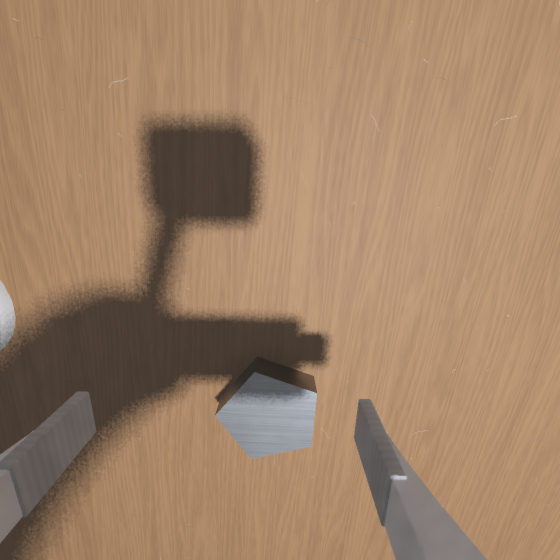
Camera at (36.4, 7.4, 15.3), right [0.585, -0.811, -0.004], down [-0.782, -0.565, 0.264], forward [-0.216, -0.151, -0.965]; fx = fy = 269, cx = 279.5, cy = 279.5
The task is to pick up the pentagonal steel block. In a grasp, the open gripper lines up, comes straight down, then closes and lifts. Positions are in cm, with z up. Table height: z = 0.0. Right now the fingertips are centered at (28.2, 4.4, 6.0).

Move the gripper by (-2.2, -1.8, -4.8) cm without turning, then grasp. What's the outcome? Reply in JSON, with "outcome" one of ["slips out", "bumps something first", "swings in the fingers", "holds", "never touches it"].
{"outcome": "holds"}

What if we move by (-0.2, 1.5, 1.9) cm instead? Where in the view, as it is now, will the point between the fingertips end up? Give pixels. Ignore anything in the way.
(172, 438)

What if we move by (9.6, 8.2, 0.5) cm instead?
(160, 48)
